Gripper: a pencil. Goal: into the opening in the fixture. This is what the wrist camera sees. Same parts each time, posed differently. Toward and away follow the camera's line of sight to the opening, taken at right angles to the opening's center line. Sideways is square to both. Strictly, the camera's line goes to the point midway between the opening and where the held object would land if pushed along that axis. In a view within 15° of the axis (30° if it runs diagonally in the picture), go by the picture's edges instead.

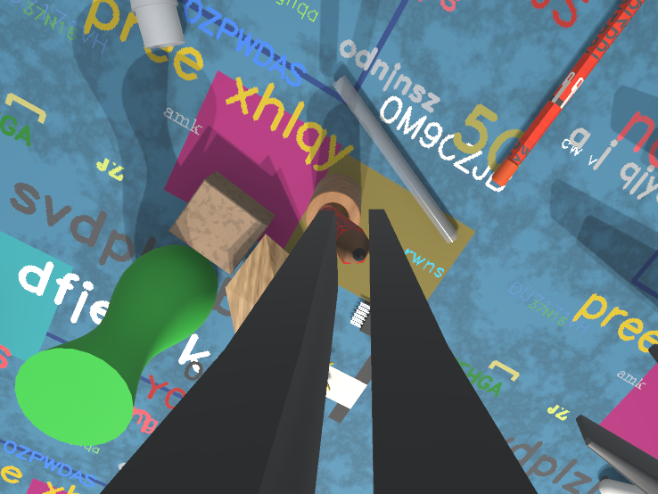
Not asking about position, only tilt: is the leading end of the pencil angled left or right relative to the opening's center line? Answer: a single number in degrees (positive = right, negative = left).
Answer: -4
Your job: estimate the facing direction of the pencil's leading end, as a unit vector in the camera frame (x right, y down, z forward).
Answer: [-0.11, -0.18, 0.98]
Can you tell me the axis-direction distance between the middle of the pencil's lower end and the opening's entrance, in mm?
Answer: 12.7

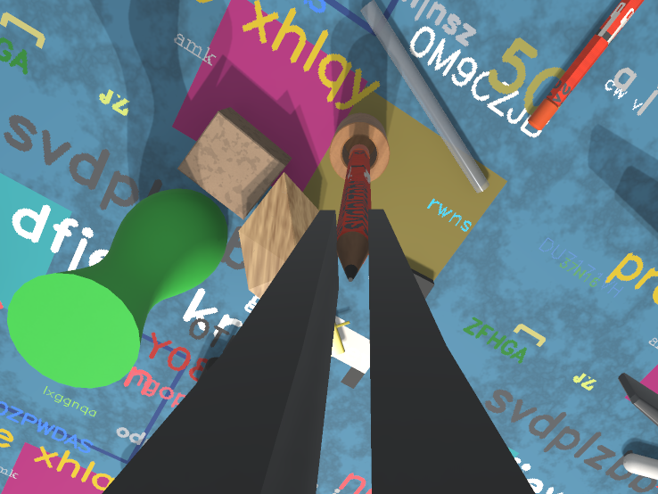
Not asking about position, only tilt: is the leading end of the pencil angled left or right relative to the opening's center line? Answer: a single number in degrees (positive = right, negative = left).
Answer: 0
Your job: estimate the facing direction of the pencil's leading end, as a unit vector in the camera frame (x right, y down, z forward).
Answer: [0.01, -0.39, 0.92]
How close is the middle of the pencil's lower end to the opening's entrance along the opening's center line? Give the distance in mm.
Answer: Unclear from nearly end-on: probably 0 to 16 mm. A look from the side would settle it.

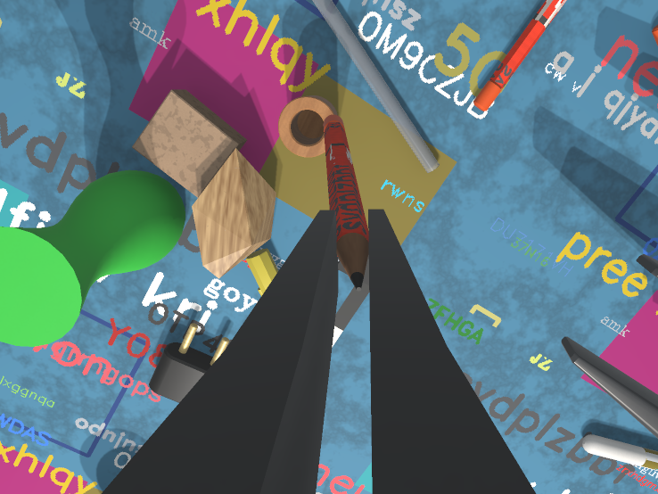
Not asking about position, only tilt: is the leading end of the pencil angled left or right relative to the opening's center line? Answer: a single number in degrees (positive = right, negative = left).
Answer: -3
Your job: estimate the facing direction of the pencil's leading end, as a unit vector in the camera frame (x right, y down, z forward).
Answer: [-0.08, -0.48, 0.87]
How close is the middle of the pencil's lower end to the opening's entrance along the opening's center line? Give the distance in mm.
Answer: Unclear from nearly end-on: probably 6 to 30 mm. A look from the side would settle it.

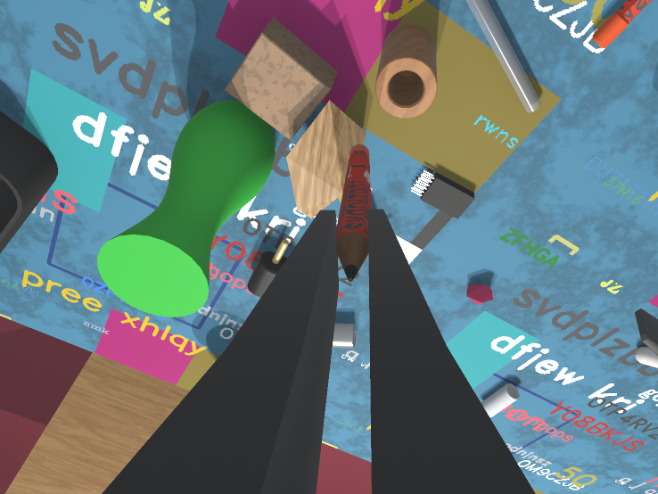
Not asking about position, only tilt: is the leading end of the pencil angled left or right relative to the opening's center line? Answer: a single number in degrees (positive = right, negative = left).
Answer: -3
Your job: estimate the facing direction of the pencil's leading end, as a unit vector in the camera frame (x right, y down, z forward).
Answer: [0.01, -0.39, 0.92]
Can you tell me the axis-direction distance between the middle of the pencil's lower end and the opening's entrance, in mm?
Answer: 15.8

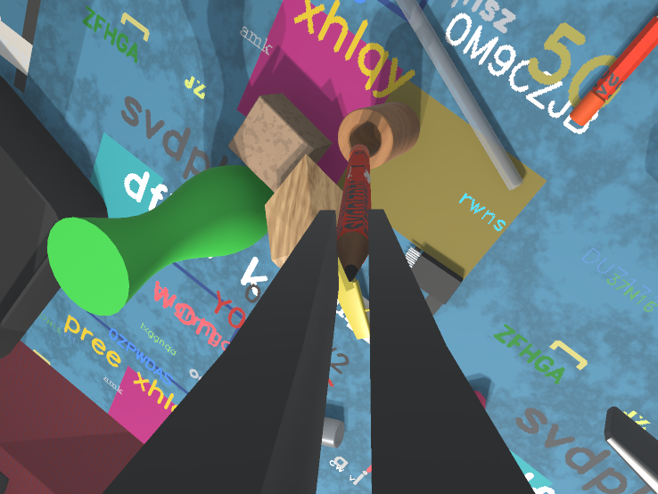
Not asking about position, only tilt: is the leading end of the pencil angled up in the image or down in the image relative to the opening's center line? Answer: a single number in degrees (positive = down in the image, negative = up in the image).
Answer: -8
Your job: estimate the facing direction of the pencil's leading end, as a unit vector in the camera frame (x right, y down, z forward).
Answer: [0.01, -0.39, 0.92]
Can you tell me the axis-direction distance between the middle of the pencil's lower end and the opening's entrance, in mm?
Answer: 8.2

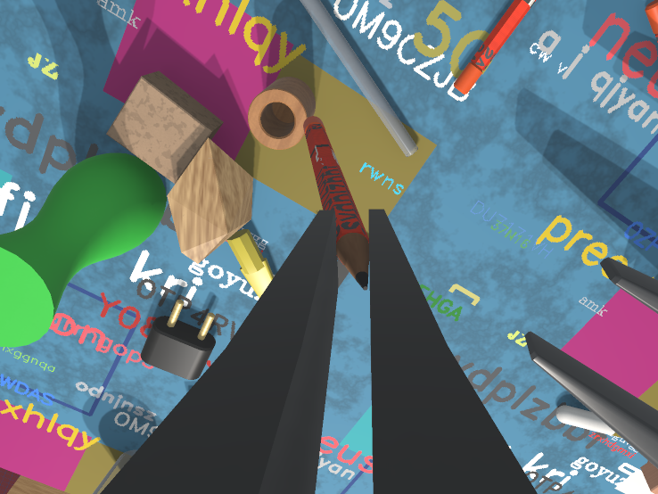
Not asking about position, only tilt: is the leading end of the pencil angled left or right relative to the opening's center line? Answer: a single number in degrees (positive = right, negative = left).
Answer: -9
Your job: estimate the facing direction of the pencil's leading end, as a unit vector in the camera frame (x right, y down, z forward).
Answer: [-0.15, -0.47, 0.87]
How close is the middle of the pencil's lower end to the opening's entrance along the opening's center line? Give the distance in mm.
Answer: Unclear from nearly end-on: probably 5 to 29 mm. A look from the side would settle it.

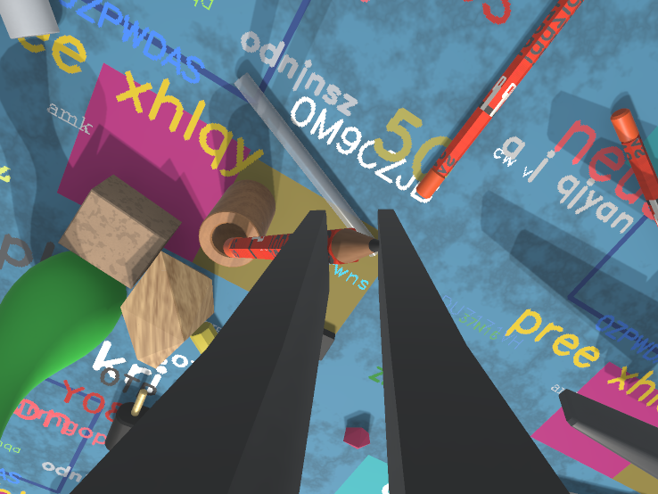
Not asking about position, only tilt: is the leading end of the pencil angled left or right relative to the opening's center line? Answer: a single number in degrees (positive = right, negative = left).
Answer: -9
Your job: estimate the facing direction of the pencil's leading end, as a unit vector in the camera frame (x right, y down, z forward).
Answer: [-0.42, -0.05, 0.90]
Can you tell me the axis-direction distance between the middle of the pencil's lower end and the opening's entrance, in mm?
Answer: 1.9

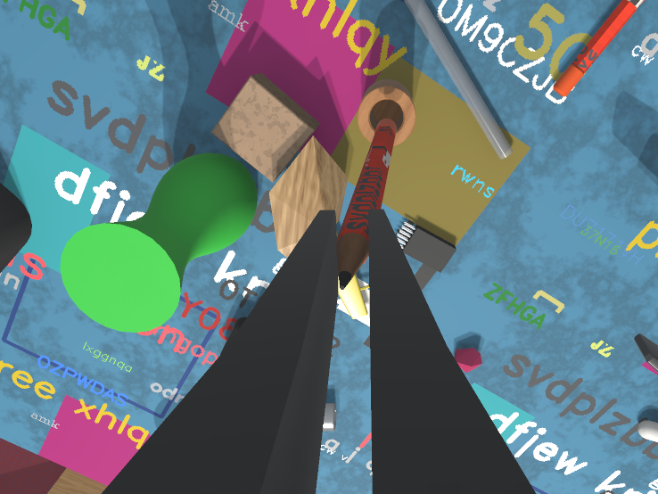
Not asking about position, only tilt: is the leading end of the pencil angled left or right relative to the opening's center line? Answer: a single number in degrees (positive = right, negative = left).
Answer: 3
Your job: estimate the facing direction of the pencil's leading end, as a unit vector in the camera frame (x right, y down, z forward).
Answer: [0.10, -0.46, 0.88]
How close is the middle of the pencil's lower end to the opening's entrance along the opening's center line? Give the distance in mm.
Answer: Unclear from nearly end-on: probably 7 to 31 mm. A look from the side would settle it.
